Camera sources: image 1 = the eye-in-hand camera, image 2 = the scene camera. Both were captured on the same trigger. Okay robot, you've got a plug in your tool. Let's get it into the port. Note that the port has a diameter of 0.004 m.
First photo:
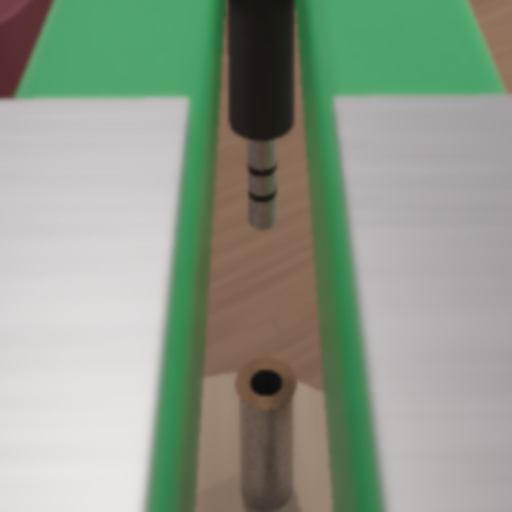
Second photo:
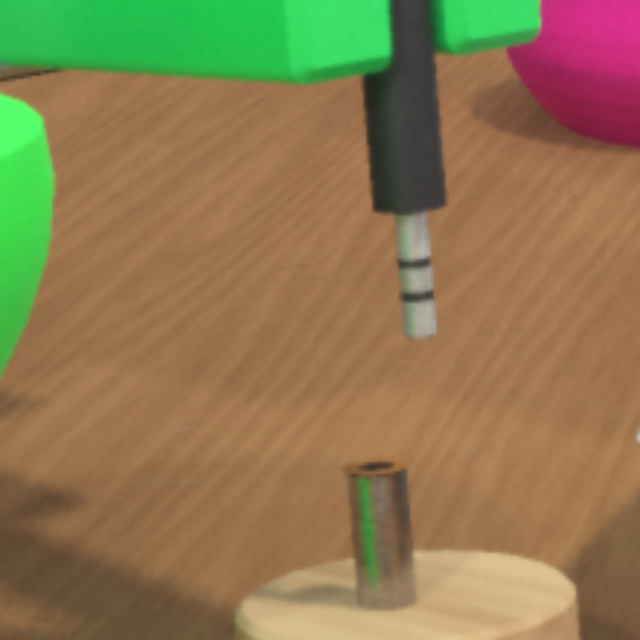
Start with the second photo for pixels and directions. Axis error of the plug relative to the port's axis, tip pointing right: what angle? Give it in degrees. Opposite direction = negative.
0
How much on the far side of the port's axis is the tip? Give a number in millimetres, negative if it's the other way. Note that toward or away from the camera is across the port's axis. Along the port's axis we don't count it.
-6
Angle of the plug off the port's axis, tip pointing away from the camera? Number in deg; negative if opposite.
0
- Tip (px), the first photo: (262, 223)
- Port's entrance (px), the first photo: (266, 383)
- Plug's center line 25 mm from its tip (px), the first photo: (260, 37)
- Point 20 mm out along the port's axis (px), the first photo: (265, 235)
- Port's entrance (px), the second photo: (376, 466)
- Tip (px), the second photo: (420, 338)
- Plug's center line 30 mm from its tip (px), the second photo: (397, 56)
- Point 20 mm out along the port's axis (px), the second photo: (361, 283)
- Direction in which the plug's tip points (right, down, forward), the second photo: [0.08, 0.99, 0.07]
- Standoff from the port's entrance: 15 mm
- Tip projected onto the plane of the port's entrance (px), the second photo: (431, 476)
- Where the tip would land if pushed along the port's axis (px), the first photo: (263, 326)
